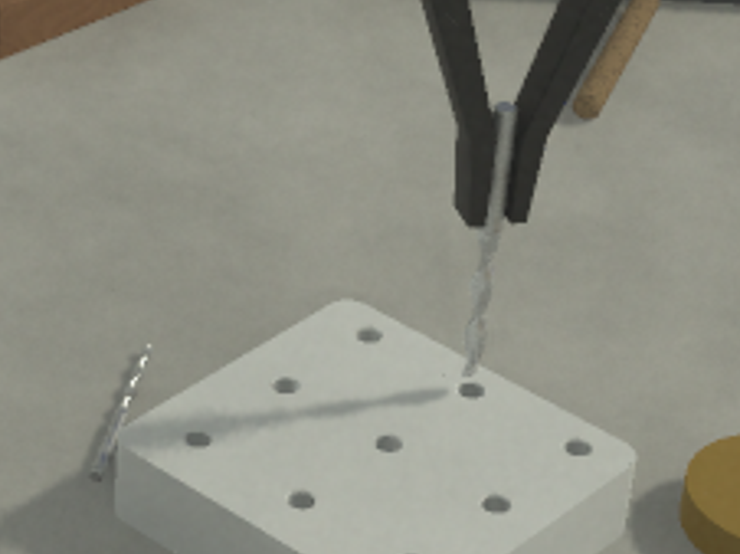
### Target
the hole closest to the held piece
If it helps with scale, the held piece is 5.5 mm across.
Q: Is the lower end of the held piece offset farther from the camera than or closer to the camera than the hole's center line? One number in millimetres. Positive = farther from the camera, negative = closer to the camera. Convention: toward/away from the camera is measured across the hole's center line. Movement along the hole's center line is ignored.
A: -0.4
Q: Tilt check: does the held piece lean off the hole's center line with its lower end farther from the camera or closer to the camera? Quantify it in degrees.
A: 0°
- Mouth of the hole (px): [470, 389]
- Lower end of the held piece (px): [470, 372]
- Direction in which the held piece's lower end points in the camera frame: [-0.04, 0.85, 0.52]
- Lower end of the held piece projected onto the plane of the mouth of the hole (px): [467, 389]
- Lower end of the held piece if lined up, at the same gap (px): [472, 371]
